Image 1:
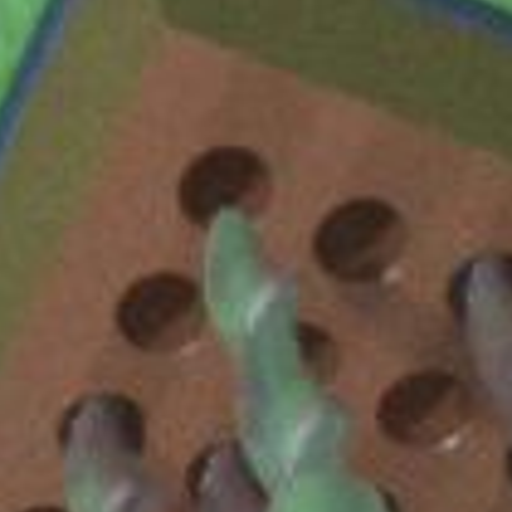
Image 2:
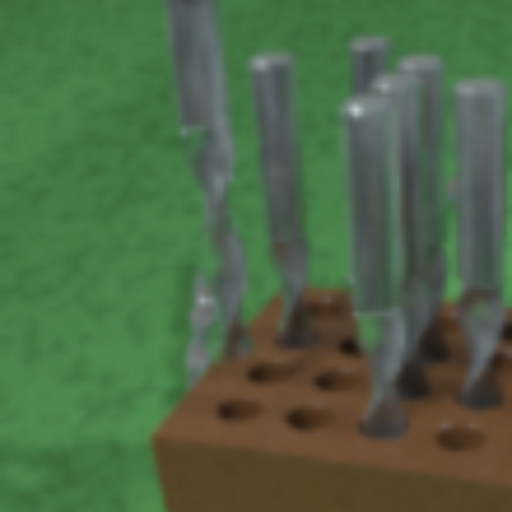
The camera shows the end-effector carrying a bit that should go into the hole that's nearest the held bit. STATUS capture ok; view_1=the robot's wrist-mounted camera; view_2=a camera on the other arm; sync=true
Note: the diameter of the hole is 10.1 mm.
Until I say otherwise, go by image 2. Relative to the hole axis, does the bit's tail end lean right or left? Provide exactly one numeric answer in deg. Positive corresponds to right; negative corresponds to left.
0
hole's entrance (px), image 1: (226, 192)
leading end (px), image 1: (243, 247)
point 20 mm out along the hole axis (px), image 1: (252, 276)
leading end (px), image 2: (233, 354)
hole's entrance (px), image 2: (240, 408)
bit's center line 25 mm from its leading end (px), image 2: (219, 244)
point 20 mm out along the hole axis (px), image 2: (229, 325)
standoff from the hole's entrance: 13.3 mm
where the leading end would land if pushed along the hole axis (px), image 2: (241, 408)
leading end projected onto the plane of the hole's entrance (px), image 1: (226, 193)
